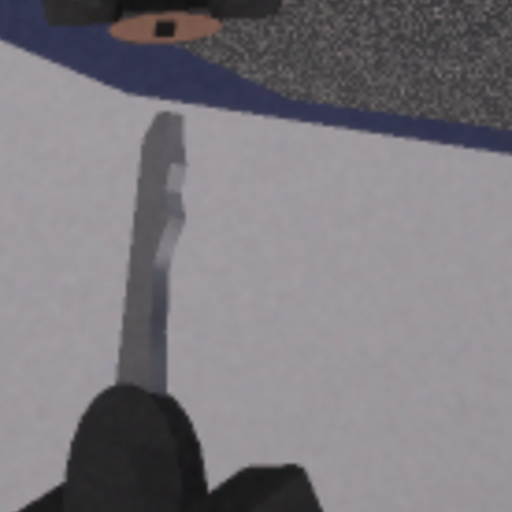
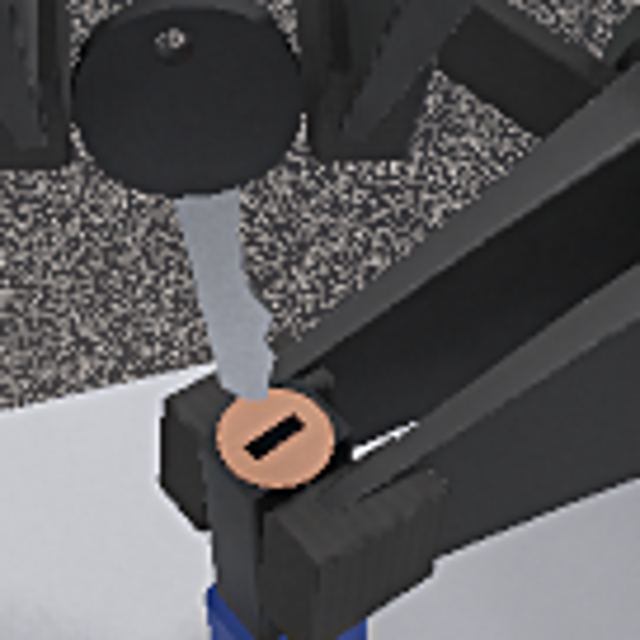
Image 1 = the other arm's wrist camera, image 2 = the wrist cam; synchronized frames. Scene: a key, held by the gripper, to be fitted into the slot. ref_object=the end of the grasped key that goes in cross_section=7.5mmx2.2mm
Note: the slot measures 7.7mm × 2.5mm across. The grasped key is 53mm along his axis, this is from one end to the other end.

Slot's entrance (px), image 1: (165,28)
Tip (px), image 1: (170,113)
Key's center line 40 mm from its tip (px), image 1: (131,486)
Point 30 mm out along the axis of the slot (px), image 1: (181,293)
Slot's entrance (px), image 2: (275,436)
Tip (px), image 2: (258,392)
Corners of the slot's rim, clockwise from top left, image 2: (242,447), (293,412), (307,426), (256,461)
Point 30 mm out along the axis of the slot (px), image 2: (263,262)
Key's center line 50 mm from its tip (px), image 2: (170,25)
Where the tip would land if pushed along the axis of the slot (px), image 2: (262,446)
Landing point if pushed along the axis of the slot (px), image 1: (165,32)
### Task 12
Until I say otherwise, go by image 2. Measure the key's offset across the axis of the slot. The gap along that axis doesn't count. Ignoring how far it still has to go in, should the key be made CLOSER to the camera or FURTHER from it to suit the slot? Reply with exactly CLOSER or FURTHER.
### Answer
FURTHER
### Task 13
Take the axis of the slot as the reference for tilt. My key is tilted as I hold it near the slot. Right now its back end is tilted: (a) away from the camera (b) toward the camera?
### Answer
a
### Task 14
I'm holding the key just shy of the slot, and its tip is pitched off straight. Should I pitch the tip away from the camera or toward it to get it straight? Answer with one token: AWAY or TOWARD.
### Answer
AWAY
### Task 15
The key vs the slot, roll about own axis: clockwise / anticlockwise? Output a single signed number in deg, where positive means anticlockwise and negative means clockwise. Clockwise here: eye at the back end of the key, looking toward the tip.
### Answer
-33
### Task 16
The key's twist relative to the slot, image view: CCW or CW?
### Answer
CW
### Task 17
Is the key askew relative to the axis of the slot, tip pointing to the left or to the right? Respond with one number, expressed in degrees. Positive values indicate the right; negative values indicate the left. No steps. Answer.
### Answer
7
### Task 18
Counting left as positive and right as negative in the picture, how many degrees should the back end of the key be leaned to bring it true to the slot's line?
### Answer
-7°
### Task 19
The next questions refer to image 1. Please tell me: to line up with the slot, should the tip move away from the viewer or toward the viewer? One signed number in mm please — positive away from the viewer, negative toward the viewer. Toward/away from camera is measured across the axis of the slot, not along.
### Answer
-2.0
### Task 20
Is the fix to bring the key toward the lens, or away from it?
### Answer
Toward the lens, 2.0 mm.
